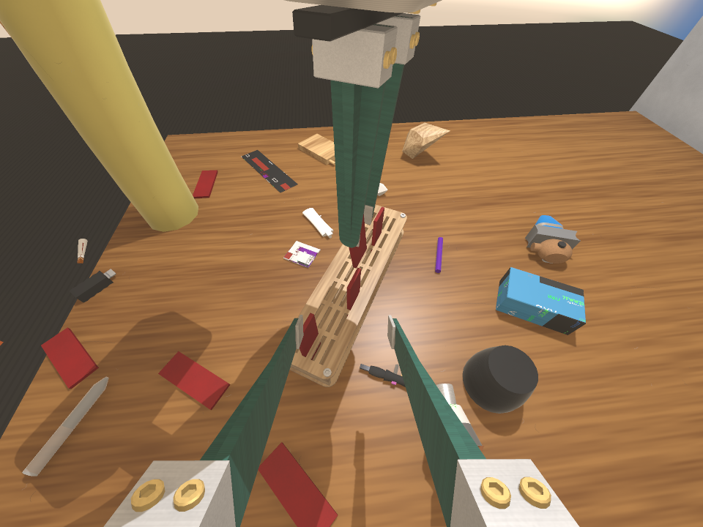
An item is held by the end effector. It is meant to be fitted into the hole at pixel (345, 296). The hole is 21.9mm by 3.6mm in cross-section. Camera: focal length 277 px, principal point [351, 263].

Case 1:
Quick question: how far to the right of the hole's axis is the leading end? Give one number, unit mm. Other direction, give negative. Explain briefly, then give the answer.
Leading end at [360, 257], hole at [345, 296]
Gap along the axis ≈ 25.1 mm
Pushed straight in, it lands at [359, 273]
Its miss has a component of 13.1 px to the right
Scale that way ≈ 1.06 px/mm
Offset = 13.1 / 1.06 = 12.4 mm
Final answer: 12.4
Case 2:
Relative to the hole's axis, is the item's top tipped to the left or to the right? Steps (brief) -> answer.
Leading end at [360, 257]
10 mm back along its center line: [359, 252]
If it were straight, that would be at [360, 250]
The difference has a component of 1.1 px to the left
At about 1.16 px/mm, that's 1.1 / 1.16 = 0.9 mm
Its top leans asin(0.9 / 10) = 5° that way, so its leading end points to the right
Final answer: Left
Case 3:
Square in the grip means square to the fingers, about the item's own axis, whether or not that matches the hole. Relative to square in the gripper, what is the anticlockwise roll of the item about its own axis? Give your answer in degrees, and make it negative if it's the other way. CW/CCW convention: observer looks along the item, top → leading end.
-6
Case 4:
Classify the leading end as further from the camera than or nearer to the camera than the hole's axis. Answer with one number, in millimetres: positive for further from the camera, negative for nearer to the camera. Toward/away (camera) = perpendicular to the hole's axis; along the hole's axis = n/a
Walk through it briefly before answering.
Leading end at [360, 257], hole at [345, 296]
Gap along the axis ≈ 25.1 mm
Pushed straight in, it lands at [359, 273]
Its miss has a component of 23.0 px further from the camera
Scale that way ≈ 0.9 px/mm
Offset = 23.0 / 0.9 = 25.6 mm
Final answer: 25.6
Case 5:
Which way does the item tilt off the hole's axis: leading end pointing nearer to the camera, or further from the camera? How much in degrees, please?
12° further
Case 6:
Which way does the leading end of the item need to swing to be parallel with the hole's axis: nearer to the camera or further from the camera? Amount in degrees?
12° nearer
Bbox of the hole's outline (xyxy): [338, 286, 352, 307]
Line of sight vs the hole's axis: 30°
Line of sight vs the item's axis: 26°
